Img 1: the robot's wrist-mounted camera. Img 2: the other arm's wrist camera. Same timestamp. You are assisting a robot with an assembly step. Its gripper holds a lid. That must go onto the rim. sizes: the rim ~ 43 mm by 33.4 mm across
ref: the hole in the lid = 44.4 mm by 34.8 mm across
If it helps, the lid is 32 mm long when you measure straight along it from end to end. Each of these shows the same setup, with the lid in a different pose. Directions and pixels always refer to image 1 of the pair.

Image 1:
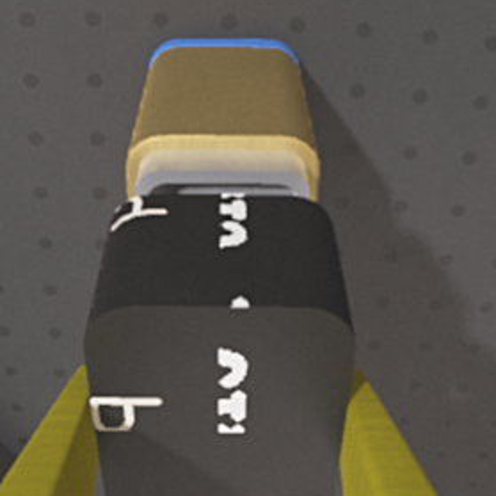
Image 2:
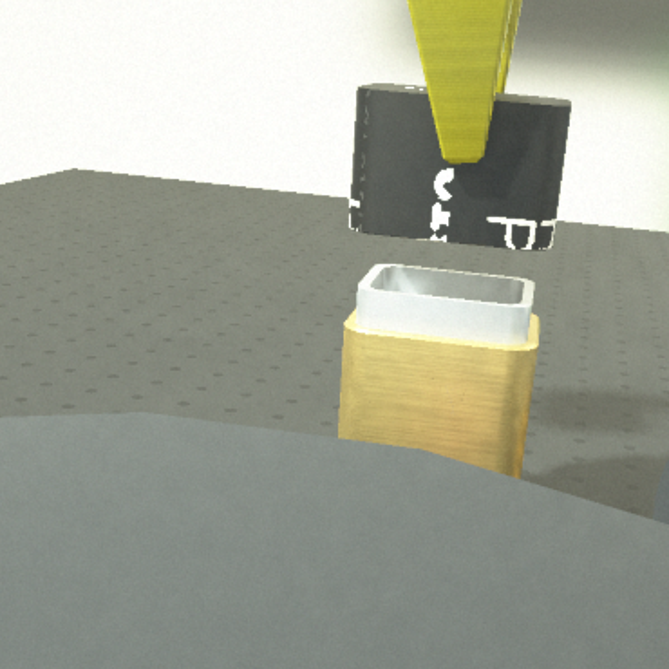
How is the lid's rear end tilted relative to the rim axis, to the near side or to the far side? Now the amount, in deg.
0 degrees
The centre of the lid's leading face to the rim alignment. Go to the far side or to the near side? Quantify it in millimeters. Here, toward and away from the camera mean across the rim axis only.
0 mm
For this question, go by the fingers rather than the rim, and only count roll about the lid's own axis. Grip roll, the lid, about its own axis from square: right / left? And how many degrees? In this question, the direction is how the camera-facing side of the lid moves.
0 degrees
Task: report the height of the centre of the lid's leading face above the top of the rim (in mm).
14 mm

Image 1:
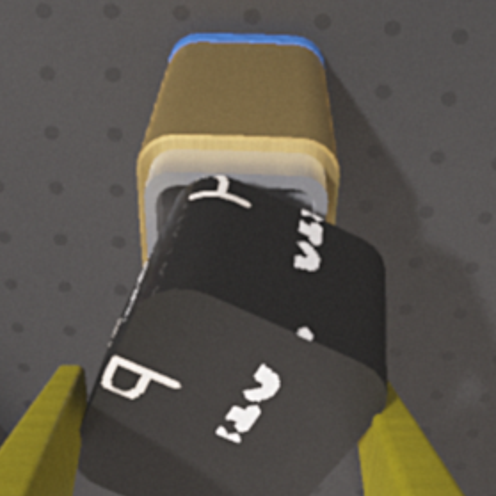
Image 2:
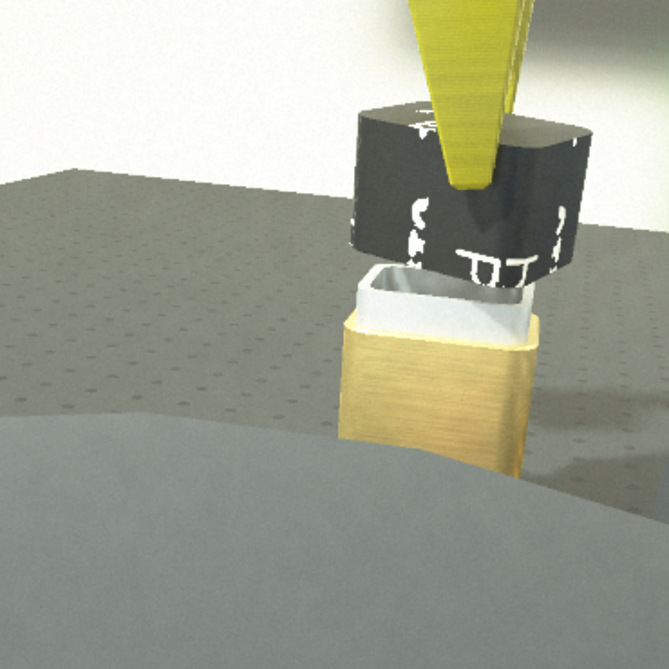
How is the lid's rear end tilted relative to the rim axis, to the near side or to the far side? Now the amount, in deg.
far side, 1 degree
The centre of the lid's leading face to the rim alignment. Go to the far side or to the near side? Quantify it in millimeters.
near side, 2 mm
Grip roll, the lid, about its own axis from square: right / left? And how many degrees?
right, 24 degrees
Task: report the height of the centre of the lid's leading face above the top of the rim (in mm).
8 mm

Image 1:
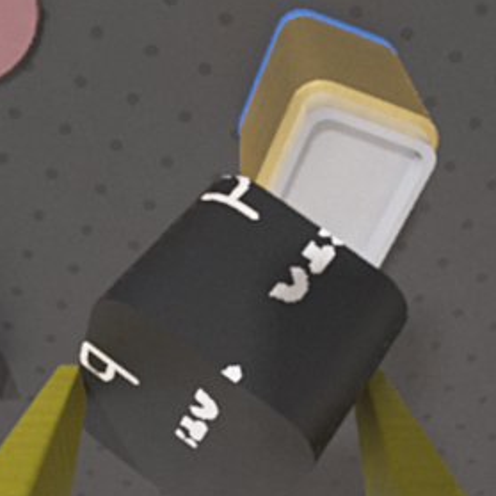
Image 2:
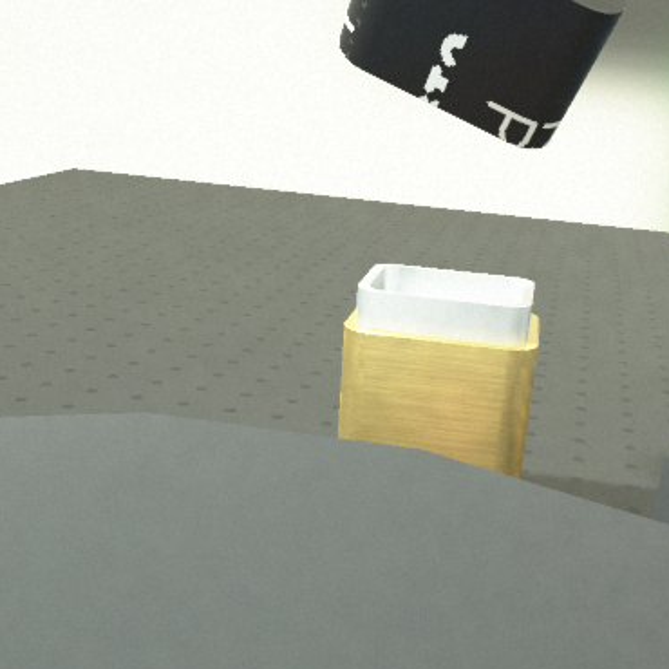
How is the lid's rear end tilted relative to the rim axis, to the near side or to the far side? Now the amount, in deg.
far side, 5 degrees
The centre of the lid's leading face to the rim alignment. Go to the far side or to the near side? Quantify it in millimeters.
far side, 11 mm
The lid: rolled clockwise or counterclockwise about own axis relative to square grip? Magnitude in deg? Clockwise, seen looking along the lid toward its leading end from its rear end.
clockwise, 17 degrees
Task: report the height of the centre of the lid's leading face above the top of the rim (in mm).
53 mm
